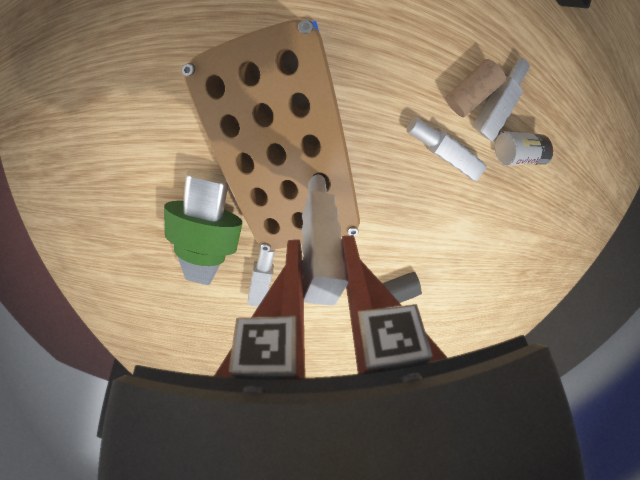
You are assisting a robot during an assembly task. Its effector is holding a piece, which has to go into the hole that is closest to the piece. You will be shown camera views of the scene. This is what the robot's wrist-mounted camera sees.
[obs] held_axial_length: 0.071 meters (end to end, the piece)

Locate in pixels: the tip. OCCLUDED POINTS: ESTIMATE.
(316, 183)
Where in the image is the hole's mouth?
(320, 183)
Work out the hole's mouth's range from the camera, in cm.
13.9 cm
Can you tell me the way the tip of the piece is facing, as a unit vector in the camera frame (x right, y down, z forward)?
[-0.05, -0.69, 0.73]
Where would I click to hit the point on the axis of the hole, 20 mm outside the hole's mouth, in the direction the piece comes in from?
(321, 202)
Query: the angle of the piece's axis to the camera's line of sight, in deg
30.6°
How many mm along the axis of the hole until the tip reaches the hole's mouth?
1 mm
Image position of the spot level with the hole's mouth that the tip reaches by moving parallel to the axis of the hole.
(316, 183)
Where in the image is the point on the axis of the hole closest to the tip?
(320, 184)
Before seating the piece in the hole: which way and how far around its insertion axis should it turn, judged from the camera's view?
counterclockwise 29.0°
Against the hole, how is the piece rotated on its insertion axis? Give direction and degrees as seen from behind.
Clockwise 29.0°
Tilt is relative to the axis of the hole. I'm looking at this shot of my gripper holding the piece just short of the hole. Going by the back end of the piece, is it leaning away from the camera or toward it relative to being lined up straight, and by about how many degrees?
Away from the camera, 2.4°
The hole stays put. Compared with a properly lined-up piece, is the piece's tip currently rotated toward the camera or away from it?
The tip is rotated 2.4° toward the camera.
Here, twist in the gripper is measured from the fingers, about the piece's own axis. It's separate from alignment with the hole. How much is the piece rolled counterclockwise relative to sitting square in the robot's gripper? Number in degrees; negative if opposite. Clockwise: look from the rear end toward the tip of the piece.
-19.2
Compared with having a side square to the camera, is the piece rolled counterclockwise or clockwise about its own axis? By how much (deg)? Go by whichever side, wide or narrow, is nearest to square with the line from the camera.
clockwise, 19.3°
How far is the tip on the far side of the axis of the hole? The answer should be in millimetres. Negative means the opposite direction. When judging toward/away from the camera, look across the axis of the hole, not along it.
0
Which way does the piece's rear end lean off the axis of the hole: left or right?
right
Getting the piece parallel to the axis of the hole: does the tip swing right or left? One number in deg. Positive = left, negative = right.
-2.5
